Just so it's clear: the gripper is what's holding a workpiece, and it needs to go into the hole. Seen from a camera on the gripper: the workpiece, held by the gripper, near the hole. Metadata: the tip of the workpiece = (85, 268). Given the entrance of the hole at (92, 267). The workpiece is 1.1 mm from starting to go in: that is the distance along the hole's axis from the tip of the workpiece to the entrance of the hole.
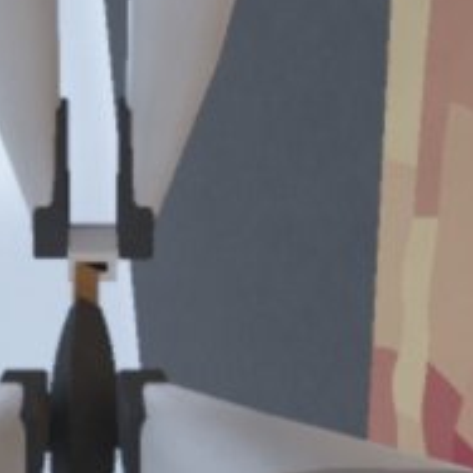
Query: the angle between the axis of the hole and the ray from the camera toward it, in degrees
22

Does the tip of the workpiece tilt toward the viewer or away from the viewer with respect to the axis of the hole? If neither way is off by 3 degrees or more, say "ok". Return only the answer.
toward

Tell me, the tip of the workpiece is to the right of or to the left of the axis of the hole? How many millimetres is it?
1.8 mm left

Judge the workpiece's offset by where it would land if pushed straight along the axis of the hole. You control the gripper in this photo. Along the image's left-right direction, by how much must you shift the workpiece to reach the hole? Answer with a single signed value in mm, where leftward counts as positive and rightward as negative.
-1.8 mm

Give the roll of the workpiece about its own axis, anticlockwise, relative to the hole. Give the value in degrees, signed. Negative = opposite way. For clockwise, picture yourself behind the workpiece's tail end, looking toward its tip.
-32

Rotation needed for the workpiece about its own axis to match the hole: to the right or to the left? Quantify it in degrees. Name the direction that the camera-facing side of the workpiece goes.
32 degrees left

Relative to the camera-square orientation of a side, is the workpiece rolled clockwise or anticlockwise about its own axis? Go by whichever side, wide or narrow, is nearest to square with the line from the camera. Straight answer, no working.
clockwise

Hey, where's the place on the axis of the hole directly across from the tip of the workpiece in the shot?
(92, 268)

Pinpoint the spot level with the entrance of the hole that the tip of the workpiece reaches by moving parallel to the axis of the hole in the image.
(86, 267)

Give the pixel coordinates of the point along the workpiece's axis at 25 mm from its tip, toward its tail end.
(84, 330)

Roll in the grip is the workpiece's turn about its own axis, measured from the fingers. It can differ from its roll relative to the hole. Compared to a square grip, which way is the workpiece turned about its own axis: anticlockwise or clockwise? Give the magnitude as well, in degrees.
31 degrees clockwise

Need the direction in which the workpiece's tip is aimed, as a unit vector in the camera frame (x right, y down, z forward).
[0.02, -0.62, 0.79]

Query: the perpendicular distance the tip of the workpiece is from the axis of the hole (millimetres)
1.8
